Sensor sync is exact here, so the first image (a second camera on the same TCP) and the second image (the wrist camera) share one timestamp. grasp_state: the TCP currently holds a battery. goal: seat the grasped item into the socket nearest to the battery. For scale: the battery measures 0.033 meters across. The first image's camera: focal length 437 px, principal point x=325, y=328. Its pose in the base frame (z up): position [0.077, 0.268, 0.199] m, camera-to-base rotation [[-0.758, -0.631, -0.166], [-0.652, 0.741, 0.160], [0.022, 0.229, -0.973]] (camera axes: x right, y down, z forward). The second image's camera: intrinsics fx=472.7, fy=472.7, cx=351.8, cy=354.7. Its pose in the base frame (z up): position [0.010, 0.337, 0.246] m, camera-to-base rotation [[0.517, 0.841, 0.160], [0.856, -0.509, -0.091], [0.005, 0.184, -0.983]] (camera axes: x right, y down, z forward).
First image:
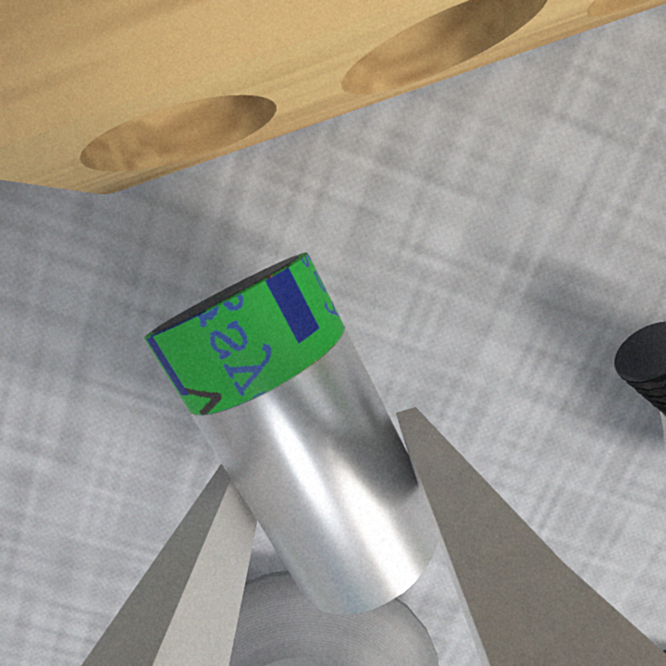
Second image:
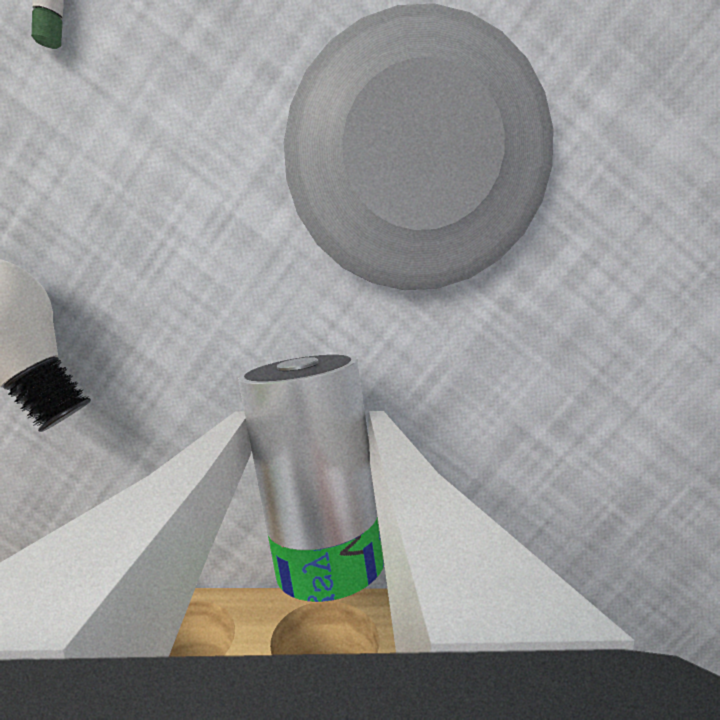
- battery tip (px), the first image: x=227, y=291
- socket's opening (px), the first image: x=183, y=137
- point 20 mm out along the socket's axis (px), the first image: x=224, y=248
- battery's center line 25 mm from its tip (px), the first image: x=289, y=404
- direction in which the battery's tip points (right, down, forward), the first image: [-0.44, -0.87, -0.23]
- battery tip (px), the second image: x=330, y=564
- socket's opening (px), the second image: x=325, y=639
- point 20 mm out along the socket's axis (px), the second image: x=324, y=582
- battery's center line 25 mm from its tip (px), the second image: x=318, y=487
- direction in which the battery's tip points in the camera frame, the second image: [0.14, 0.97, 0.17]
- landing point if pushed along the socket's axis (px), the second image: x=331, y=644
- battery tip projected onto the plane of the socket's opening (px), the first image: x=169, y=139

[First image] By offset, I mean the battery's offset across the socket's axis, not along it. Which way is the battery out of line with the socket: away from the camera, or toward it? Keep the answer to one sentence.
It is out of line toward the camera.

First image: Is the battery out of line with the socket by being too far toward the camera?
Yes

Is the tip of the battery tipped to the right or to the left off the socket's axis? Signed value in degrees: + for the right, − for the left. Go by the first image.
-8

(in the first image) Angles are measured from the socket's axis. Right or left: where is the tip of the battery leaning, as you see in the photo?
left

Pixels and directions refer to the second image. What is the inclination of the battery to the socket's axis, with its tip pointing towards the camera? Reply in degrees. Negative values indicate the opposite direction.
1

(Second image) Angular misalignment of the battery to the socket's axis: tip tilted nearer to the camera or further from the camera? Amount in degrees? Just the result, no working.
1° nearer
